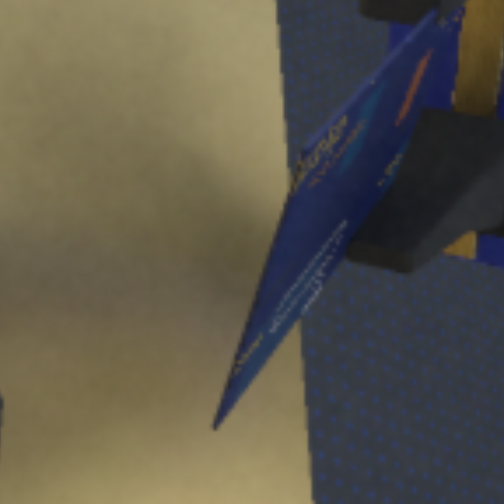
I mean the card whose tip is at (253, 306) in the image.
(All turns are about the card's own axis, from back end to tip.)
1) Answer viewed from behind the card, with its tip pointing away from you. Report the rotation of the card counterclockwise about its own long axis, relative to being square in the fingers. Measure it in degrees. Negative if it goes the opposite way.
+16
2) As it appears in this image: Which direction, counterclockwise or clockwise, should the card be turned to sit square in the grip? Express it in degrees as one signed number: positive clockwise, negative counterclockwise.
-16
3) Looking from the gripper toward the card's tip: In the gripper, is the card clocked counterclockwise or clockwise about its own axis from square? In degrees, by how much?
16° counterclockwise
